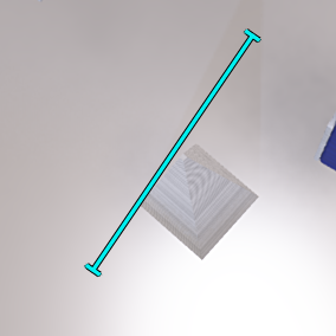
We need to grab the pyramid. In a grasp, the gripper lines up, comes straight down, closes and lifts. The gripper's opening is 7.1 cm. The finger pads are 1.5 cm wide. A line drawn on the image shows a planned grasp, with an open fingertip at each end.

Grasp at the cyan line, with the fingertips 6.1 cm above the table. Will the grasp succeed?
No.
